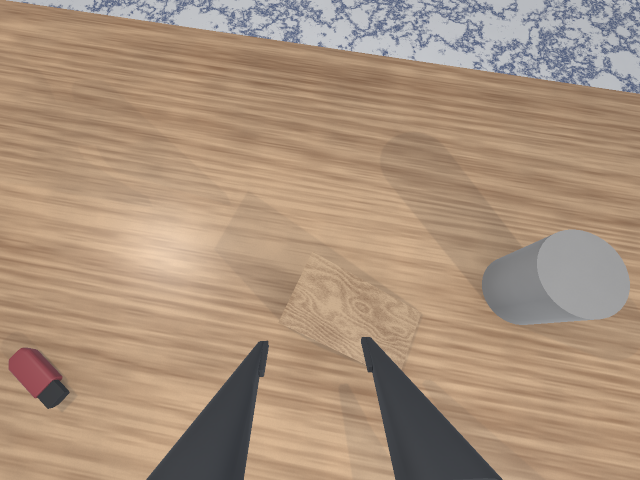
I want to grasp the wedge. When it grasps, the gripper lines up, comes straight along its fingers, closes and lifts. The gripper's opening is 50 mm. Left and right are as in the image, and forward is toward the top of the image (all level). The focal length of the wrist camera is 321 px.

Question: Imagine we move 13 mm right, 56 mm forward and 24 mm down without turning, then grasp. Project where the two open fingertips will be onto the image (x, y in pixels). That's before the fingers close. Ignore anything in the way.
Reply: (297, 254) and (372, 251)

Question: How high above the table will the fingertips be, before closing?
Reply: 48 mm

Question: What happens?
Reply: The fingers miss it, and close on air.
